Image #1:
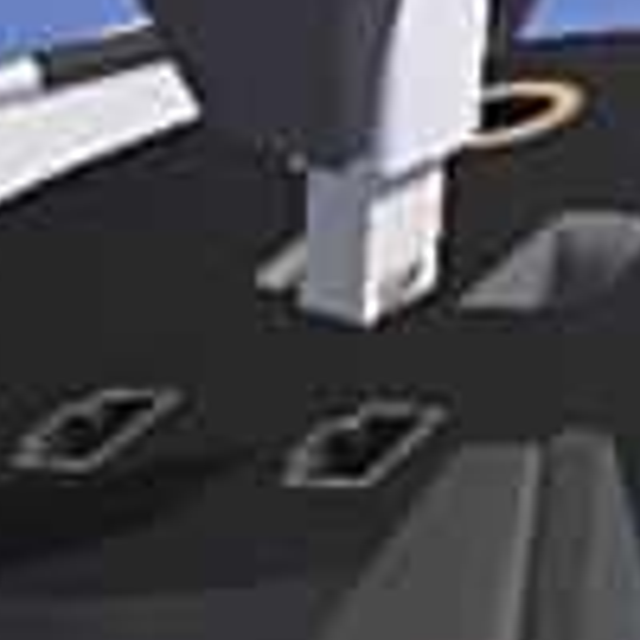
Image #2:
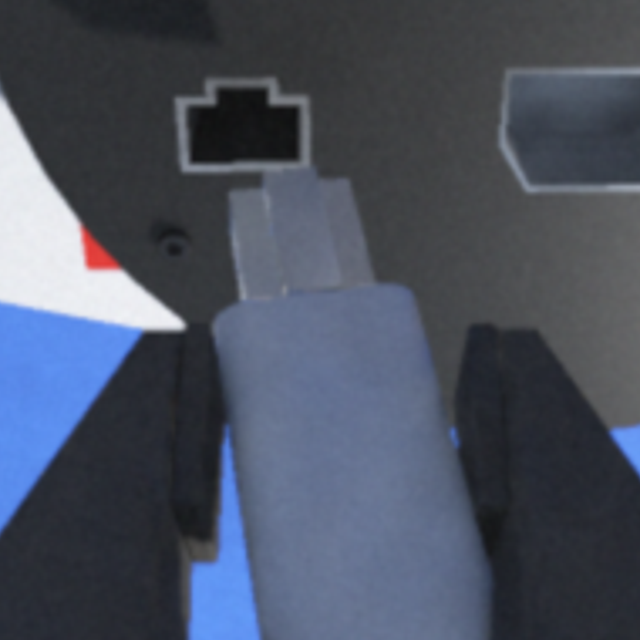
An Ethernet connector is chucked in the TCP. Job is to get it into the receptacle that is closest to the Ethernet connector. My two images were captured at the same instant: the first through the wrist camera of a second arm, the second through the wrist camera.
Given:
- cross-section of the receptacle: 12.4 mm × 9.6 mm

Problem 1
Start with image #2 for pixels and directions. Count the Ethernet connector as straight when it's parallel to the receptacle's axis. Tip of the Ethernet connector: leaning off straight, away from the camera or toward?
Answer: Toward
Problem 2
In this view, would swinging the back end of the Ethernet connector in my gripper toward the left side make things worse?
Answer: No
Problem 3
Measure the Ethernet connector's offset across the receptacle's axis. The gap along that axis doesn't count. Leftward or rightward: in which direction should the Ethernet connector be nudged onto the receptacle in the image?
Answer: Leftward
